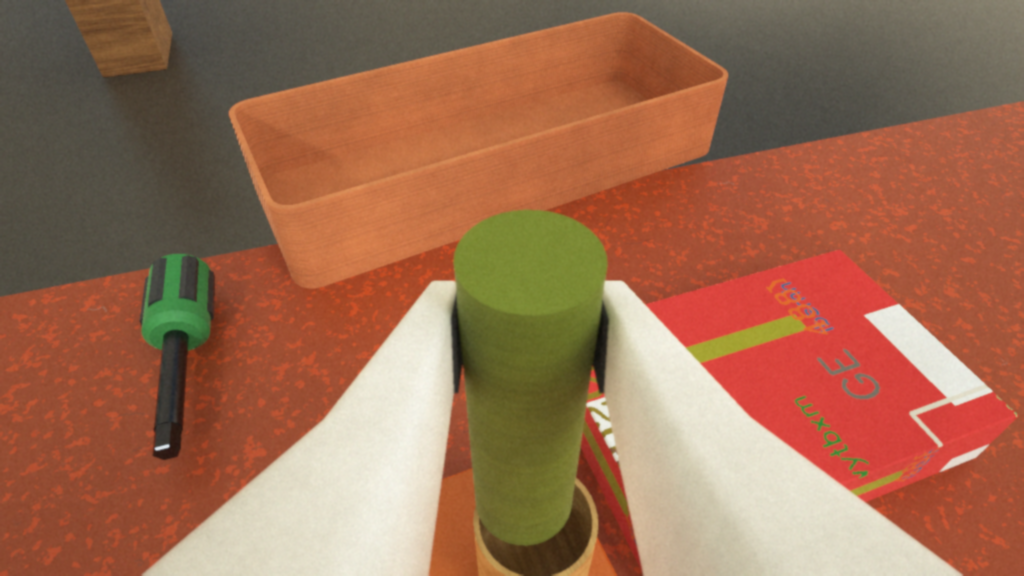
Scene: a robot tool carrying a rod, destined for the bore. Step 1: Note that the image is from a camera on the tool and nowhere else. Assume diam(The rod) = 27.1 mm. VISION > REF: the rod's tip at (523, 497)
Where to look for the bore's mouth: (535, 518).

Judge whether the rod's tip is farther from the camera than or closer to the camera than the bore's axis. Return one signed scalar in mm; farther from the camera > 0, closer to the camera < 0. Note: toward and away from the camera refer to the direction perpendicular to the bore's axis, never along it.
+5.6
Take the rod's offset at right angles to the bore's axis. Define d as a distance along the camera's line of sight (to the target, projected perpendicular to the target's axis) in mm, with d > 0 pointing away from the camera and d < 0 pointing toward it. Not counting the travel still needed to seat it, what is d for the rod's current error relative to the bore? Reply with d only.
5.6
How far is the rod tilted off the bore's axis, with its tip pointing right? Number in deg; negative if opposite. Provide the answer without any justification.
0
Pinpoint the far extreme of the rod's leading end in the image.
(525, 453)
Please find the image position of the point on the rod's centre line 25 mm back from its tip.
(524, 451)
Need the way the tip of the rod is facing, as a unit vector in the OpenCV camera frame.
[0.00, 0.70, 0.72]
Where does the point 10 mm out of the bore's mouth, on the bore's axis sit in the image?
(536, 502)
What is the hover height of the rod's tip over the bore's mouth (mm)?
1.0
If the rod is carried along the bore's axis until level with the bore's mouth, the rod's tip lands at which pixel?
(523, 498)
